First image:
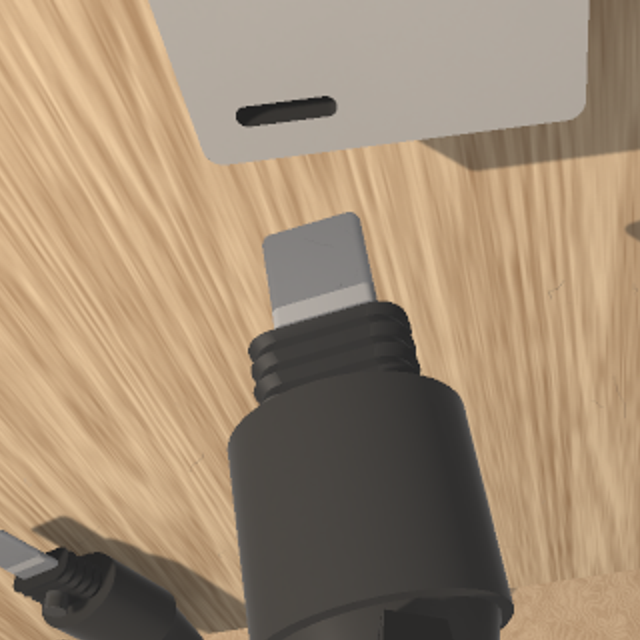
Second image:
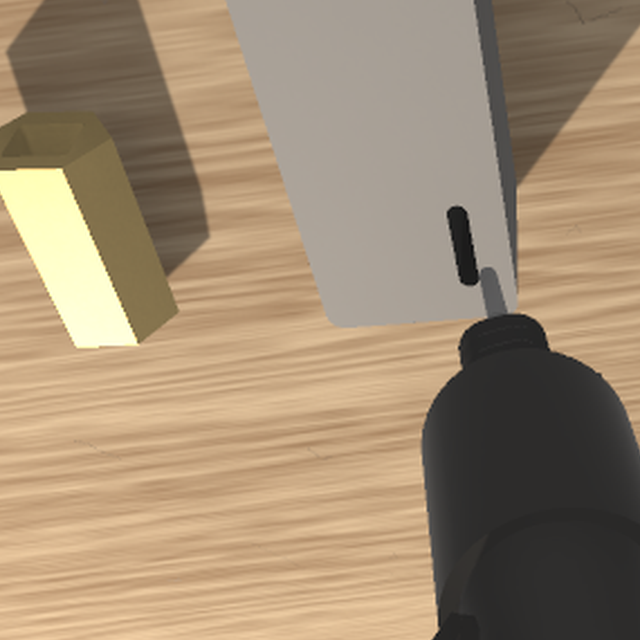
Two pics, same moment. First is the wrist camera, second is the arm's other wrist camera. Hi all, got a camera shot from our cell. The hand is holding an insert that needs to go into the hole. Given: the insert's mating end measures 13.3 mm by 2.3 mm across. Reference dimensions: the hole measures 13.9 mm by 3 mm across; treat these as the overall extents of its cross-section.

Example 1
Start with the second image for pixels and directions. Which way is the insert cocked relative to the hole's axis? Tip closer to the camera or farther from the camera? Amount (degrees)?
7° farther
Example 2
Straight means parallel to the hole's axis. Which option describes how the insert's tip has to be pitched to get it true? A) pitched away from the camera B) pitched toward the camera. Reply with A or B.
B
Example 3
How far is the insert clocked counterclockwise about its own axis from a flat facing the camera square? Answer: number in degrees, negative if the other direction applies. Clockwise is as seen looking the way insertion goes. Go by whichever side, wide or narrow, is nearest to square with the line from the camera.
3
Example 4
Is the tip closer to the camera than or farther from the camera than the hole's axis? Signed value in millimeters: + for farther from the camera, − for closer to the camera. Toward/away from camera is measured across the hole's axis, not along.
-3.0
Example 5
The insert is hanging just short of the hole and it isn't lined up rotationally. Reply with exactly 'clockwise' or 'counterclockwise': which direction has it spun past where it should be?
counterclockwise
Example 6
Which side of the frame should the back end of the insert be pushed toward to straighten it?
Left
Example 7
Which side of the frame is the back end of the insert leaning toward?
Right
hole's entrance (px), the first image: (286, 111)
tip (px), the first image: (310, 229)
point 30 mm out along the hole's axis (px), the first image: (283, 261)
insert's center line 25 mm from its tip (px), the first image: (338, 386)
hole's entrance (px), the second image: (463, 247)
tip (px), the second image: (497, 308)
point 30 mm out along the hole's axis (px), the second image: (457, 382)
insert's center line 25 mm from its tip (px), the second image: (521, 416)
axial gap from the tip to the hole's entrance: 18.0 mm
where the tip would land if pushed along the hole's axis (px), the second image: (498, 232)
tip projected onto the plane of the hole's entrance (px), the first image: (310, 145)
